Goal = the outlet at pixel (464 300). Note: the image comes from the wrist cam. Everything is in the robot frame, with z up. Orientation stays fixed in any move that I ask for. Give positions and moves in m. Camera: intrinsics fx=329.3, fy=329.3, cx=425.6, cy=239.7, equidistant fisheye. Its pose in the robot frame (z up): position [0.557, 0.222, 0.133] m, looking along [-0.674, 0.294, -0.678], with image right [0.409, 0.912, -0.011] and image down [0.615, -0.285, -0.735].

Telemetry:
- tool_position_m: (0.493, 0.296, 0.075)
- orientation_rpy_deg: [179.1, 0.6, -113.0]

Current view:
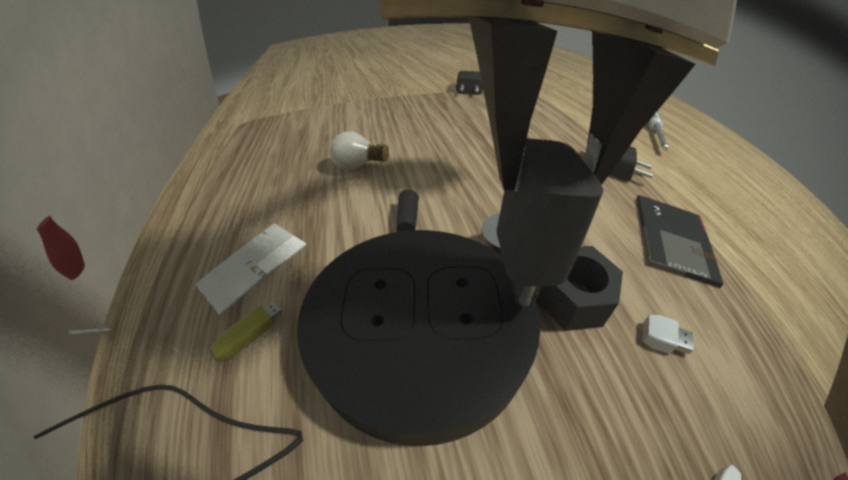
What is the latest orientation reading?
[179.1, 0.6, -113.0]

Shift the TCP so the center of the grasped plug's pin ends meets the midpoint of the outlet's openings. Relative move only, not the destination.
(-0.006, -0.024, -0.003)
